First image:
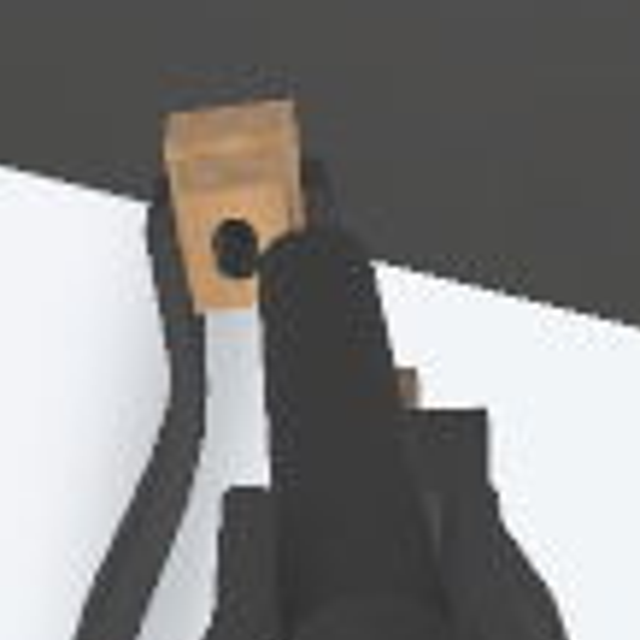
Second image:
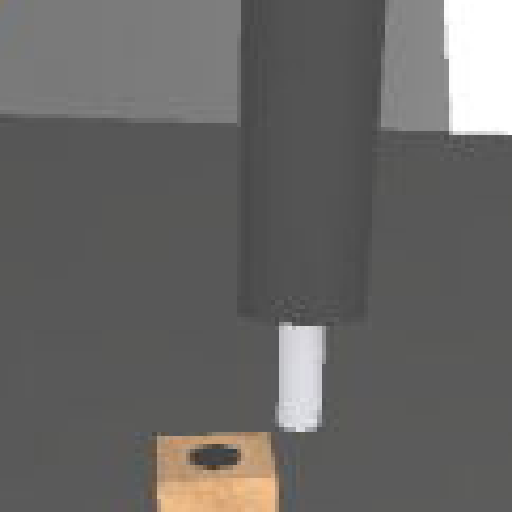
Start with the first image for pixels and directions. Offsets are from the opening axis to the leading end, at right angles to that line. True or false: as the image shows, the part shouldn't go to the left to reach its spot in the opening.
False
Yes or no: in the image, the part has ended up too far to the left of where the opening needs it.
No
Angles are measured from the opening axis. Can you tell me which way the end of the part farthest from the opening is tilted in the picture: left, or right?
Right
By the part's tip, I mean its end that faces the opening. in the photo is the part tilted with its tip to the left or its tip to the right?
left
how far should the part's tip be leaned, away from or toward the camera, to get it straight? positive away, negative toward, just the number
-2°
